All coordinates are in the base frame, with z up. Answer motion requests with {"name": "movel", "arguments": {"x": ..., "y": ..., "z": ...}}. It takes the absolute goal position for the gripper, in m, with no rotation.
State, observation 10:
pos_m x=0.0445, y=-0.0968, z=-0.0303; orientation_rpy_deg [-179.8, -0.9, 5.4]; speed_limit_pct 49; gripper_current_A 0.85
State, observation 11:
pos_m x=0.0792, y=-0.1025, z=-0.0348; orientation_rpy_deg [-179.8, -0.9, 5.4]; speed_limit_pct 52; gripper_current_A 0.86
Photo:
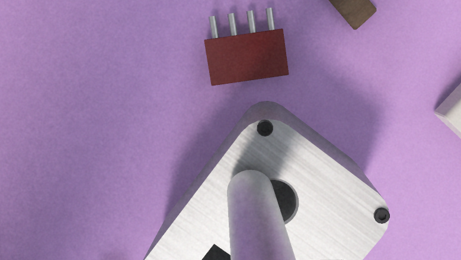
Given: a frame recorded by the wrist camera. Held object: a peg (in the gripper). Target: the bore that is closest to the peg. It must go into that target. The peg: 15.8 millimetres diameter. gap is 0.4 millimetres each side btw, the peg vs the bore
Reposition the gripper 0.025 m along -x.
{"name": "movel", "arguments": {"x": 0.0542, "y": -0.1025, "z": -0.0348}}
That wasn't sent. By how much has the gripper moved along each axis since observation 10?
x=0.0347, y=-0.0057, z=-0.0045
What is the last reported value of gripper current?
0.86 A
